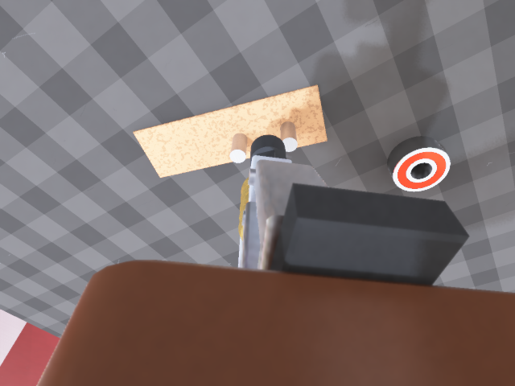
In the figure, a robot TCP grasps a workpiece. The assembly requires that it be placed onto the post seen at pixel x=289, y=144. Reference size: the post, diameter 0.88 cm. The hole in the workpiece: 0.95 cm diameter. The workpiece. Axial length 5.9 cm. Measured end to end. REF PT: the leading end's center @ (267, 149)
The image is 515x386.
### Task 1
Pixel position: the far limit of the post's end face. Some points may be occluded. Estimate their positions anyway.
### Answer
(289, 151)
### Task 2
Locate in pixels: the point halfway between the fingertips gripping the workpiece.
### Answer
(264, 200)
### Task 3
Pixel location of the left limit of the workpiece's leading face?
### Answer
(250, 150)
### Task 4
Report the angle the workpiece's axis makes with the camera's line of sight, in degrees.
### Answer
31 degrees
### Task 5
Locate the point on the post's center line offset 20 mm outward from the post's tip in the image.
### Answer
(291, 166)
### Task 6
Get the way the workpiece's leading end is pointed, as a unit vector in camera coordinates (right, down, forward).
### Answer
[-0.01, -0.61, 0.79]
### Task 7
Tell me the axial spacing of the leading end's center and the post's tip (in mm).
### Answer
10.4 mm
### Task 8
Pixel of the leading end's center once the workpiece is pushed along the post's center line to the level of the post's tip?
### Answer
(268, 139)
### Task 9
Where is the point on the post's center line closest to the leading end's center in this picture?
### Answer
(290, 155)
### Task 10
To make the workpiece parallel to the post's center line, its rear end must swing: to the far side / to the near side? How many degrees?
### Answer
far side, 2 degrees
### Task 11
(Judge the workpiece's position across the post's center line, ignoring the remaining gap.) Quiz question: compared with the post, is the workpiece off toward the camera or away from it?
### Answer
Toward it
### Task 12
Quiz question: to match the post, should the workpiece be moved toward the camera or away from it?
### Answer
Away from it
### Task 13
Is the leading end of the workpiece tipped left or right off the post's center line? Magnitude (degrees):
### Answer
left, 2 degrees
